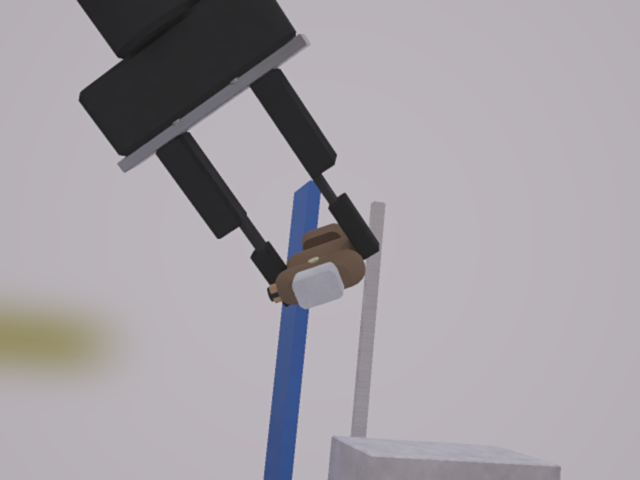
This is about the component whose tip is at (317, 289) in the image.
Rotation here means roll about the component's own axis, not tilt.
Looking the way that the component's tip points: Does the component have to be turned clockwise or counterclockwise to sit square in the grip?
clockwise
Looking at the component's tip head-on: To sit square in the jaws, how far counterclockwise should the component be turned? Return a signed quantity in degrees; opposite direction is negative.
13.0
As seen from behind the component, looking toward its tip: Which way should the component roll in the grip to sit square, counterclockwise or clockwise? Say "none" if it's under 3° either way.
clockwise
